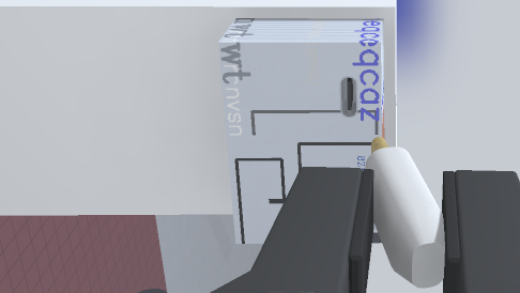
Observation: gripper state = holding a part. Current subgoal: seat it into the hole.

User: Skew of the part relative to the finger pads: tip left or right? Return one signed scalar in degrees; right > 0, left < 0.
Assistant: -16
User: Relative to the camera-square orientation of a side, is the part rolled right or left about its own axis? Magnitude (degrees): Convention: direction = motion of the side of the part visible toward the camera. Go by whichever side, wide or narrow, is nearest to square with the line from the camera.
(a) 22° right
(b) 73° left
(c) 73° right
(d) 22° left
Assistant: a
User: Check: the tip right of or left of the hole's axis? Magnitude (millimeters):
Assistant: Right, 7 mm
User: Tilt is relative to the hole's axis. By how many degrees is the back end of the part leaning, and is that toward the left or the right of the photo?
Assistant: 15°, toward the right.
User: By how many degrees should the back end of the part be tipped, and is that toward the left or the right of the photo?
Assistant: 15°, toward the left.
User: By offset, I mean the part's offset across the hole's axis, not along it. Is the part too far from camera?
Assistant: No
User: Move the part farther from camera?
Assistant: Yes
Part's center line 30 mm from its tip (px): (426,261)
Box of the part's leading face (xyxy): [370, 136, 385, 178]
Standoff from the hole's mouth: 29 mm
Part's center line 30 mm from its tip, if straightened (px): (370,260)
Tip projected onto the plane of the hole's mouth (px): (383,92)
